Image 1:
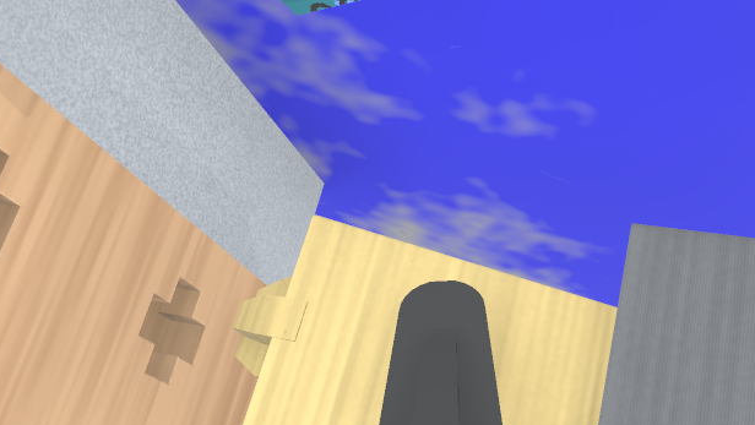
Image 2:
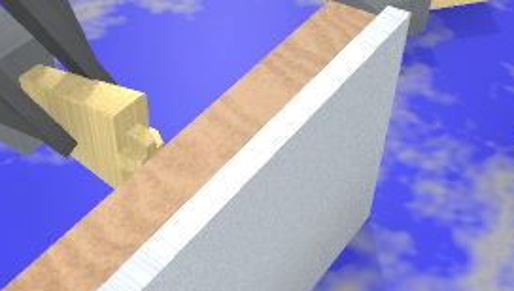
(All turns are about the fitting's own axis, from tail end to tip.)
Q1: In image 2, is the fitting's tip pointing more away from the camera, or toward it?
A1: toward
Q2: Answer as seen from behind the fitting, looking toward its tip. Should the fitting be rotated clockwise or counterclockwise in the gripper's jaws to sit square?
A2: clockwise
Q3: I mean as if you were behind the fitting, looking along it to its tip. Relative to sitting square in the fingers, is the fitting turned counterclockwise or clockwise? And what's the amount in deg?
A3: 24 deg counterclockwise
